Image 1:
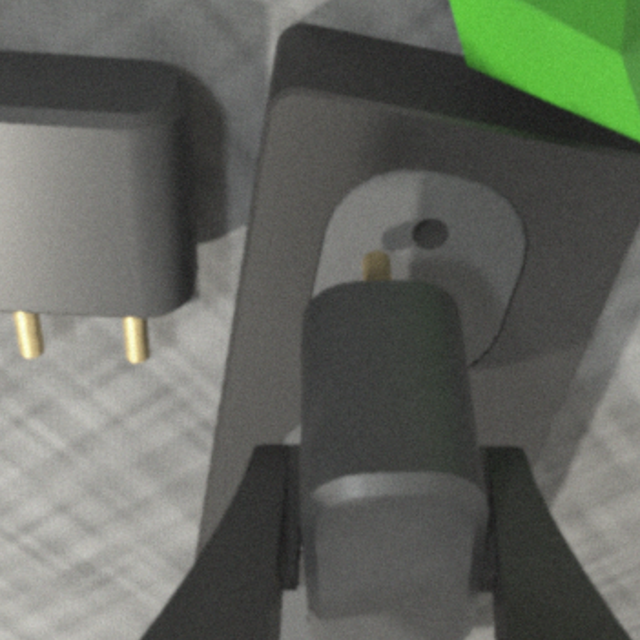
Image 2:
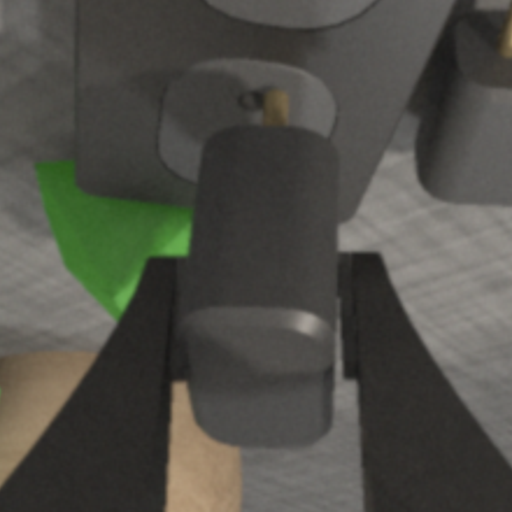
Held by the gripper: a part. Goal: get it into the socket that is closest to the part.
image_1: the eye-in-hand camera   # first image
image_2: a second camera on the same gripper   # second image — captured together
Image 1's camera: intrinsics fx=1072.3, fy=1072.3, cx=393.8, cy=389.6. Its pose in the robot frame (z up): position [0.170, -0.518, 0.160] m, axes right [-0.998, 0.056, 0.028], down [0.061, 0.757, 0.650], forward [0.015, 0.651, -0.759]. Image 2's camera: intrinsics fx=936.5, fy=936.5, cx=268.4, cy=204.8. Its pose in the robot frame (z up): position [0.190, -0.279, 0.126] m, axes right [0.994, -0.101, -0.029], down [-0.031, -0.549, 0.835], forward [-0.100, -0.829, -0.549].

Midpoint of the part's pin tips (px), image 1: (376, 305)
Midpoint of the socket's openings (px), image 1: (416, 283)
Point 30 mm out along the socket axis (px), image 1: (425, 406)
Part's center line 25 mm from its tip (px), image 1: (383, 421)
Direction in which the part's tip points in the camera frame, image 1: [-0.05, -0.72, 0.69]
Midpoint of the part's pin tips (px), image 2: (278, 133)
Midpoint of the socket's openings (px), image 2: (244, 132)
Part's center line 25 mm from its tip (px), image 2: (270, 241)
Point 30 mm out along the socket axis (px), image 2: (236, 271)
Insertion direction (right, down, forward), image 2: [0.03, -0.84, 0.55]
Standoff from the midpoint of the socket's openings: 2.3 mm
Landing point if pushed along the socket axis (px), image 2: (278, 124)
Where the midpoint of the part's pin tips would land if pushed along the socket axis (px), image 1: (375, 297)

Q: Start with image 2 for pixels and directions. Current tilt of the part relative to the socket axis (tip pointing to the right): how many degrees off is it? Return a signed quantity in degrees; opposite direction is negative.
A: 2

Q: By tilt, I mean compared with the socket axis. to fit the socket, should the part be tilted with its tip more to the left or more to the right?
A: left

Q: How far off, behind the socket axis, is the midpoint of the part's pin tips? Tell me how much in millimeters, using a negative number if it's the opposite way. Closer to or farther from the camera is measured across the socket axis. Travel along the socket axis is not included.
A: -3.1

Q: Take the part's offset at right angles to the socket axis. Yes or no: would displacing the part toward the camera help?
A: No

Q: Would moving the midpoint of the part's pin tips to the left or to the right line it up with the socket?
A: Left

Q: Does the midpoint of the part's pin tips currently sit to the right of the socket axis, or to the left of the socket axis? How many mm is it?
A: 6.3 mm right

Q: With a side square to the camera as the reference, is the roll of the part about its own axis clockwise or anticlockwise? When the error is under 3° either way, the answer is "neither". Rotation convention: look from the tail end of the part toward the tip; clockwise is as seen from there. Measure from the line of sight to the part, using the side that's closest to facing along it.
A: Anticlockwise

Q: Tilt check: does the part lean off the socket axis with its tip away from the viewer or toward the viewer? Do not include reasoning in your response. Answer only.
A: Away

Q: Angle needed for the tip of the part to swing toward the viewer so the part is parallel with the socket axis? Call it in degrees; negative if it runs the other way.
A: 6

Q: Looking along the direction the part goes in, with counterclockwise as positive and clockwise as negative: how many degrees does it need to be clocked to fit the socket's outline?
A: -12°

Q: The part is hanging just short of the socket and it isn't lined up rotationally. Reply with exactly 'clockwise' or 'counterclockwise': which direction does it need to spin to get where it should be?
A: clockwise

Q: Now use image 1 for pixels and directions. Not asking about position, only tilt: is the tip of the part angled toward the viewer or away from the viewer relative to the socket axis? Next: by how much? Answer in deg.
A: 6° toward

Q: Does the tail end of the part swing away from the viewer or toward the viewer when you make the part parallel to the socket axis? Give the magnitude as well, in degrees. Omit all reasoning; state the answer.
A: 6° toward
